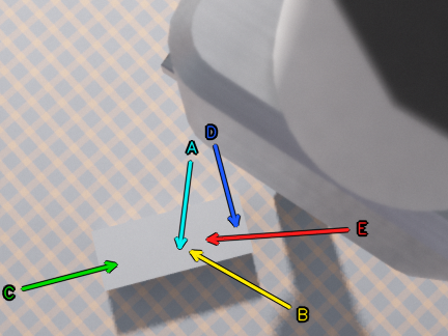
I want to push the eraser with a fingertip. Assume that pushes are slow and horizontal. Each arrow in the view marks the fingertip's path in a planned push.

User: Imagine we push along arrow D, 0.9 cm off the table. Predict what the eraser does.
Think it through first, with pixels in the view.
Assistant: The push goes from (215, 145) to (236, 225).
In the view, it goes mostly down.
The center of mass is at (173, 242).
The push's line passes right of the center of mass.
Pushing down, right of the center of mass, turns it clockwise.
Answer: It slides, and turns clockwise by about 25° (seen from above).
